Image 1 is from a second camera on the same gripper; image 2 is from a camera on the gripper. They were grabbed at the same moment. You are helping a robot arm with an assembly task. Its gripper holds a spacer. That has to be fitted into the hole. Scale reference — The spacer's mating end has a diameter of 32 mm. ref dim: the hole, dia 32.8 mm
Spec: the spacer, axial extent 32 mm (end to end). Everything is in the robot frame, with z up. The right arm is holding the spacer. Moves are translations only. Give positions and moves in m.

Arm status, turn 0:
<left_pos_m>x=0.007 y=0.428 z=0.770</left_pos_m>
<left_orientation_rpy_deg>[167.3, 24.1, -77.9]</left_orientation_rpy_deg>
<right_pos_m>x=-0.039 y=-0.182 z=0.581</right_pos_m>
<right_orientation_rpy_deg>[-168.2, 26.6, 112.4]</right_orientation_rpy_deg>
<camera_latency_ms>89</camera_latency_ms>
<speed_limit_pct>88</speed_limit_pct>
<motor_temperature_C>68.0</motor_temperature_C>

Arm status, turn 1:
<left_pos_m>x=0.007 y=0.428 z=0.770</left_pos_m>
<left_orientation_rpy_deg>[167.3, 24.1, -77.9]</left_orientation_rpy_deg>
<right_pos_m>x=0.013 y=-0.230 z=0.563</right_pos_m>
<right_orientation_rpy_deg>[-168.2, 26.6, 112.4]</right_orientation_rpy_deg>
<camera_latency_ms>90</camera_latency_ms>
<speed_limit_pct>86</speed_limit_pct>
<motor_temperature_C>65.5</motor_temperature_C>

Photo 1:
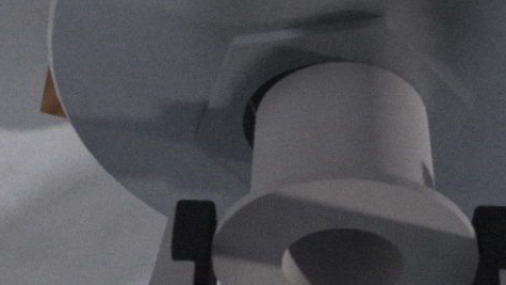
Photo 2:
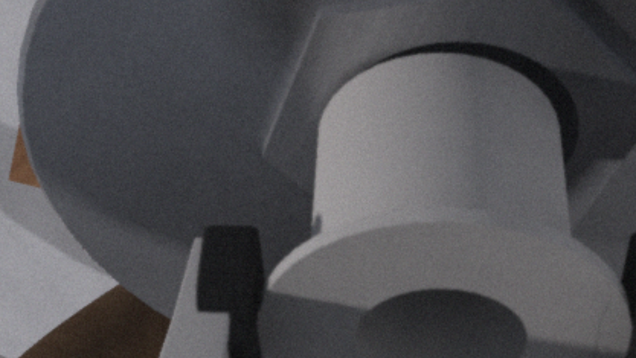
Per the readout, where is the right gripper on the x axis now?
0.013 m
